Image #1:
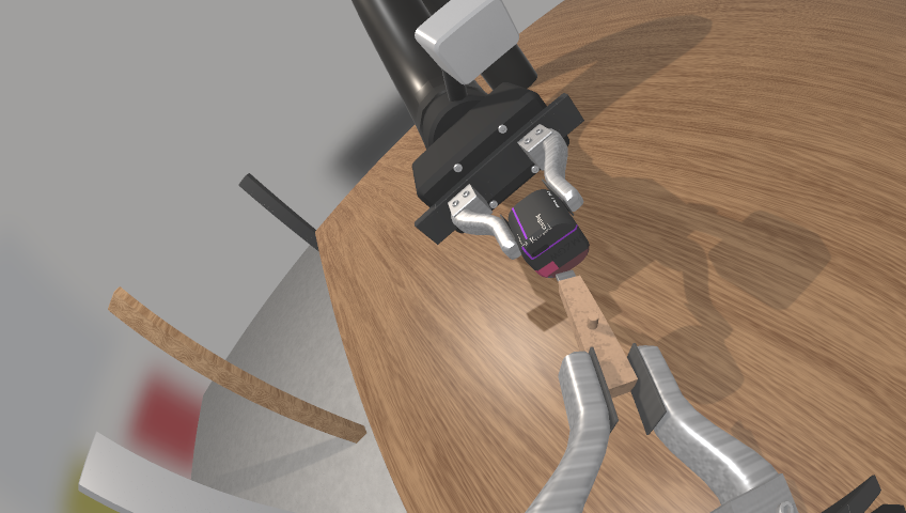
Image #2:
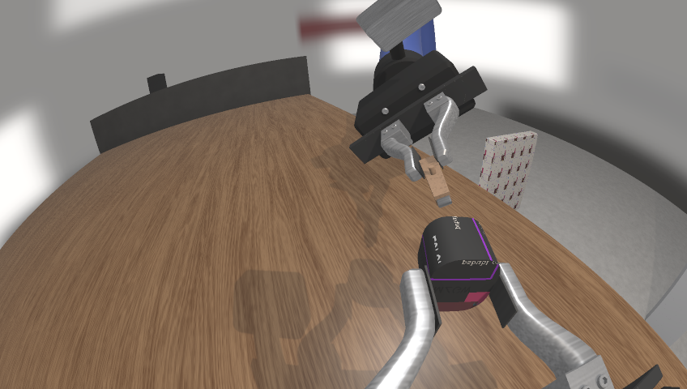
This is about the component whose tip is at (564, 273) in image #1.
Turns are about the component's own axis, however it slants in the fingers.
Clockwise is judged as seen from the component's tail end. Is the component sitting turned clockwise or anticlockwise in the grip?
Anticlockwise
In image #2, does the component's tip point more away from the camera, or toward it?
Toward
